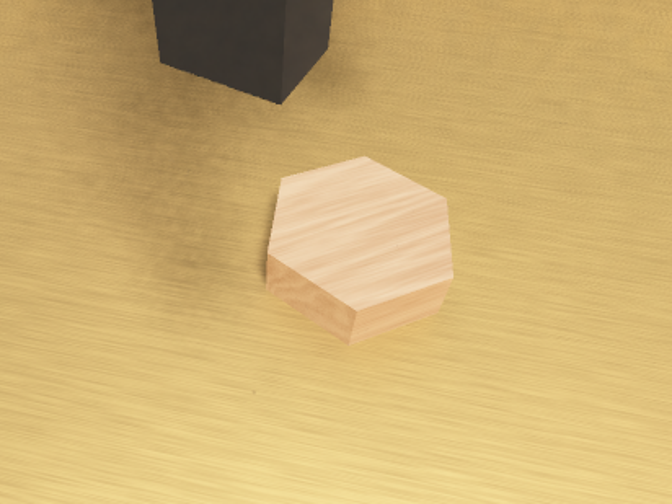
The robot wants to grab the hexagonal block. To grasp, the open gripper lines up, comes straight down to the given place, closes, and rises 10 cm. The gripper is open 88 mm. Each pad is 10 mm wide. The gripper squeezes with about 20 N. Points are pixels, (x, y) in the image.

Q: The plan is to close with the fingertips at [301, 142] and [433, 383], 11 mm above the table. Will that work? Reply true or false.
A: true
